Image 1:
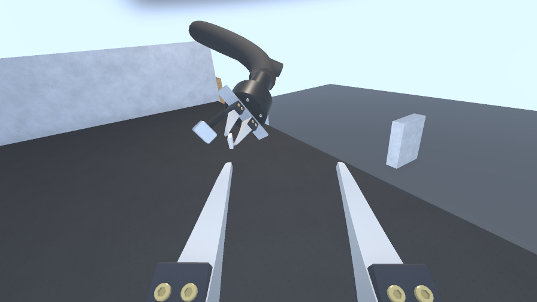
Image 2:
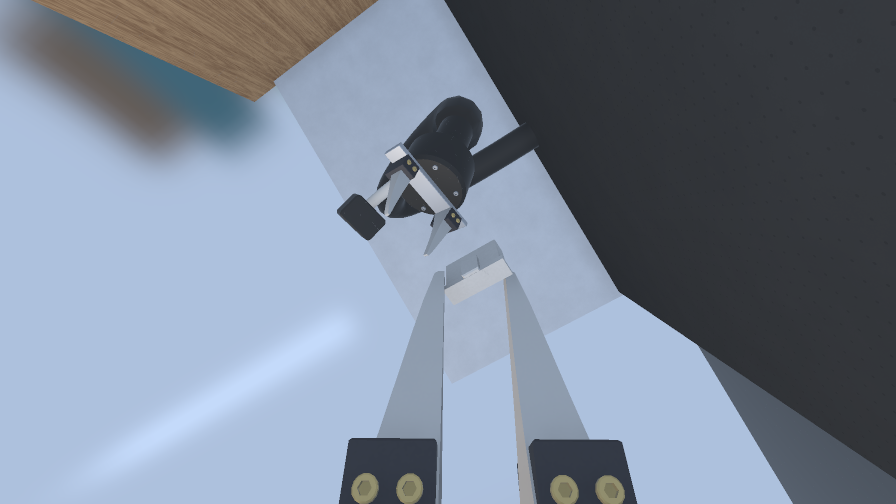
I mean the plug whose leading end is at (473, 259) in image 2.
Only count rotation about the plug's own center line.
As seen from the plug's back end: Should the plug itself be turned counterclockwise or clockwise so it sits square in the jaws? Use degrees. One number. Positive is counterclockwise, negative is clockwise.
-32
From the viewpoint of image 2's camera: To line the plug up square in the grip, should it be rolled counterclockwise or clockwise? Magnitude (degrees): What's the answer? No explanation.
Clockwise, 32 degrees
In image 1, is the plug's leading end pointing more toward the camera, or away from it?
Toward
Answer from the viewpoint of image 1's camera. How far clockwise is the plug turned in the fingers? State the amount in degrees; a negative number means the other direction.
32
